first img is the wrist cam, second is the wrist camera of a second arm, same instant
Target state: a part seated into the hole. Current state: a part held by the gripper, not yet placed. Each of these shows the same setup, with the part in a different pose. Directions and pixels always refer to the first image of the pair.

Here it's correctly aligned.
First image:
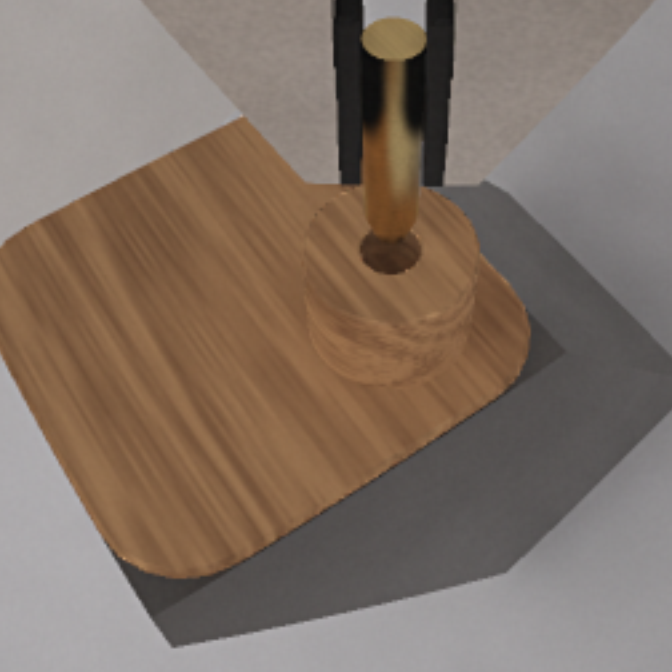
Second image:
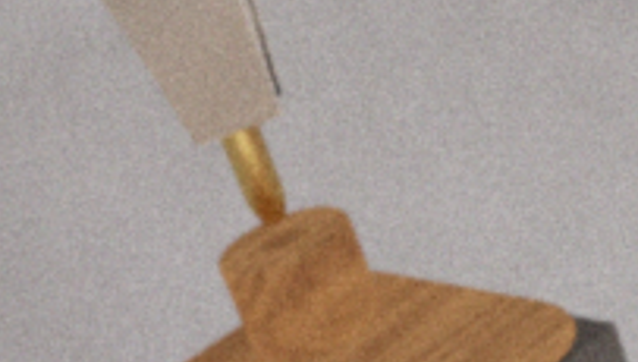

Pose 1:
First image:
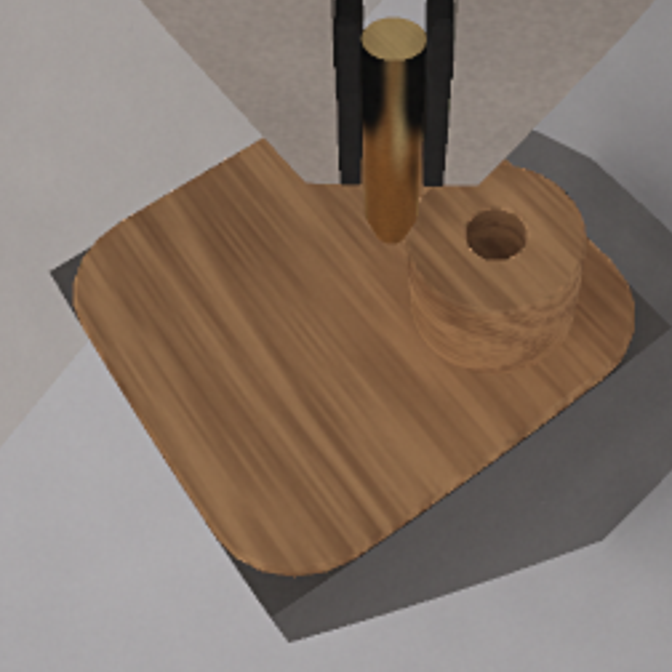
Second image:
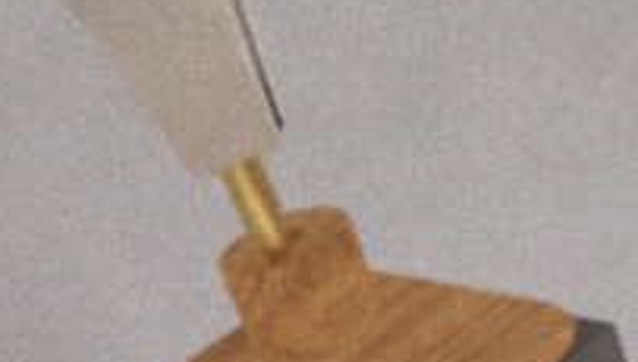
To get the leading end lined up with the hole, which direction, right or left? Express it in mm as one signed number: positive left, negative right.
-12.5

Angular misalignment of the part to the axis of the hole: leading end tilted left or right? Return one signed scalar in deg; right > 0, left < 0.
-4

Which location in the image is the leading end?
(391, 231)

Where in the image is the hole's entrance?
(496, 233)

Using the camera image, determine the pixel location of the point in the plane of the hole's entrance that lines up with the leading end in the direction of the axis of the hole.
(391, 239)

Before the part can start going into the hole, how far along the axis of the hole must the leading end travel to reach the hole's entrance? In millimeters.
1.6 mm

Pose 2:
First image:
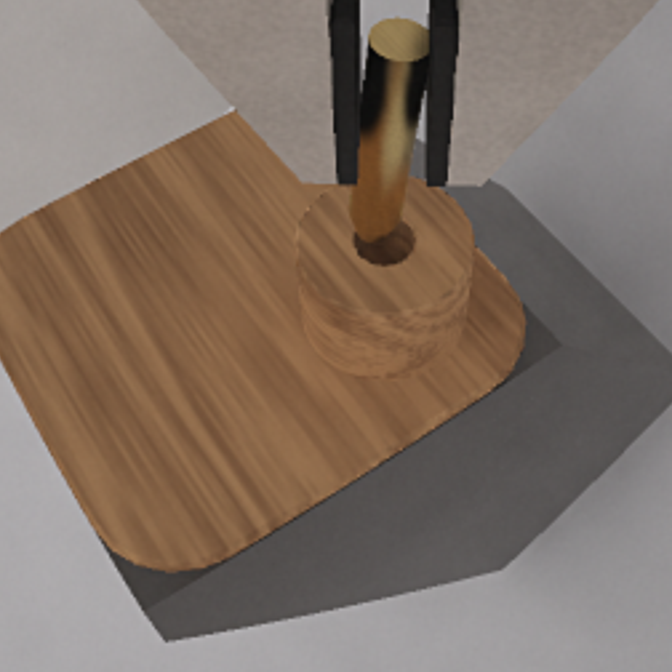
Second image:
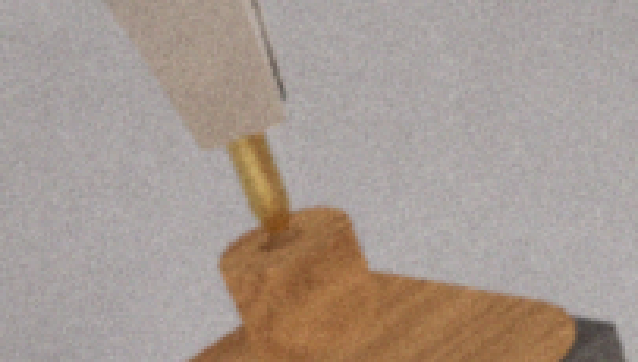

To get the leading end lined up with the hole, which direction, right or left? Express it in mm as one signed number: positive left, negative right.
-1.5

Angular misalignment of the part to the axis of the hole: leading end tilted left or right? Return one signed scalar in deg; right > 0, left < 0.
-5

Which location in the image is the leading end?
(372, 230)

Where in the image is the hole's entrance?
(384, 239)

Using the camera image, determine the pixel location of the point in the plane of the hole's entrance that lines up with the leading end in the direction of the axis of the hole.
(372, 241)

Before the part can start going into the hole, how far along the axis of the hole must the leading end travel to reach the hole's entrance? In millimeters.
2.2 mm
